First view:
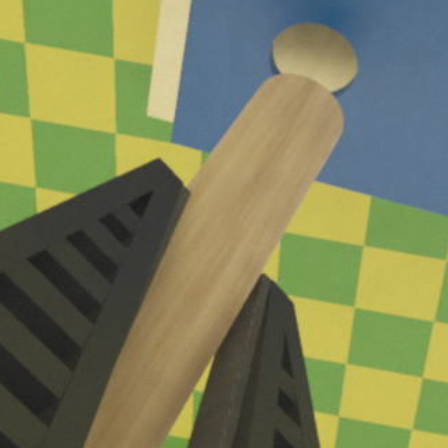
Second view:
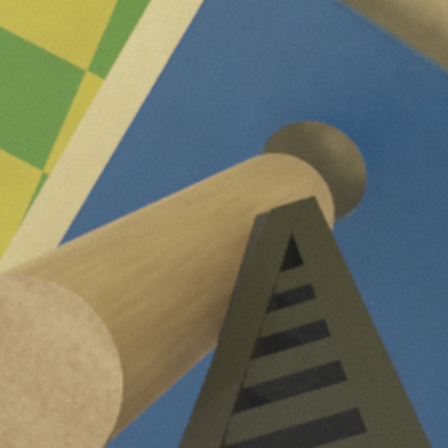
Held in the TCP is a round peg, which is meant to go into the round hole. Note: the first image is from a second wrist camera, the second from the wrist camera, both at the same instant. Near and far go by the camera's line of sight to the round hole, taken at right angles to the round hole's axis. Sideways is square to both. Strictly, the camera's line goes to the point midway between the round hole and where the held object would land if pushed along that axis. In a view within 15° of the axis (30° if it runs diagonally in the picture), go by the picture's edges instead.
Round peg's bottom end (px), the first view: [299, 113]
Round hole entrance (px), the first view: [312, 63]
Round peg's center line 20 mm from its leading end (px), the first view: [233, 214]
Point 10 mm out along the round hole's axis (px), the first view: [297, 101]
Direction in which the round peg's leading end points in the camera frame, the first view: [0.27, -0.52, 0.81]
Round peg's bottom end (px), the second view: [275, 212]
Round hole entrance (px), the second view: [311, 175]
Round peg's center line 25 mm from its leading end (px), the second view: [198, 263]
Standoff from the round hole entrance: 11.6 mm
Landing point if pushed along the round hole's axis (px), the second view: [303, 176]
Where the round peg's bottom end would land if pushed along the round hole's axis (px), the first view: [316, 68]

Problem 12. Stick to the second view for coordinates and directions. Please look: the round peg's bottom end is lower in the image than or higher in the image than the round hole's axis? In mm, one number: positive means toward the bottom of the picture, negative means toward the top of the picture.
0.2

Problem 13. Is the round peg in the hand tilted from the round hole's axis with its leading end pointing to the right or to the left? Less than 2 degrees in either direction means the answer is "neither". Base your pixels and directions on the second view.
neither

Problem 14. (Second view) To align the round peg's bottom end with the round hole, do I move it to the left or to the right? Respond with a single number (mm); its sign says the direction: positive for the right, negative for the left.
0.9

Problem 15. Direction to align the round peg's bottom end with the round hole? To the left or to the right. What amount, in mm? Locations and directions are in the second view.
0.9 mm right

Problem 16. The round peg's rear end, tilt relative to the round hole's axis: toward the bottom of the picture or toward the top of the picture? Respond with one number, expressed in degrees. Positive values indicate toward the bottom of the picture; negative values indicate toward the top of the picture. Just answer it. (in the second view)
-10

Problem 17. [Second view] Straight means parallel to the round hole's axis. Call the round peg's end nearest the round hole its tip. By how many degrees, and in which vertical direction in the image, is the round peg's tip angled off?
10° down
